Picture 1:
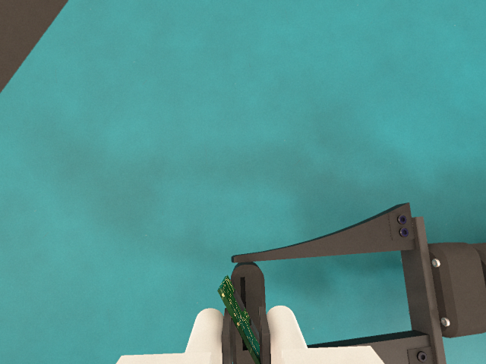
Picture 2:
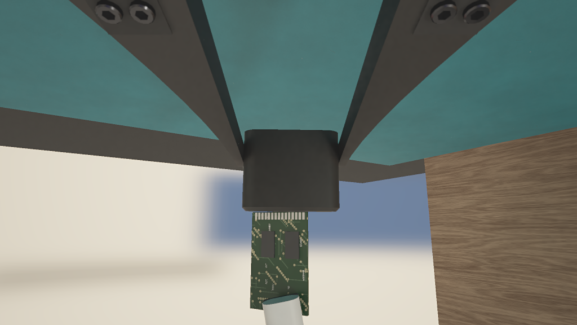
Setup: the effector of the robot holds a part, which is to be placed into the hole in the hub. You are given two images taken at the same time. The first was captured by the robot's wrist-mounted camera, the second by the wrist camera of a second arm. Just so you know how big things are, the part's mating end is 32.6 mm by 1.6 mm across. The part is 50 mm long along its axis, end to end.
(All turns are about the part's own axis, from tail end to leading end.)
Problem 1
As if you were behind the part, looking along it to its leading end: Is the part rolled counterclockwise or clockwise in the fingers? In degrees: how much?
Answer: counterclockwise, 27°
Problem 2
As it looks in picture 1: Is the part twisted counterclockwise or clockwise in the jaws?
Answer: counterclockwise
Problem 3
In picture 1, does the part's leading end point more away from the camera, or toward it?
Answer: away
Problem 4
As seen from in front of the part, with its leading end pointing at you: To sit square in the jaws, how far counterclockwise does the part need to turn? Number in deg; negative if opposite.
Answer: +27
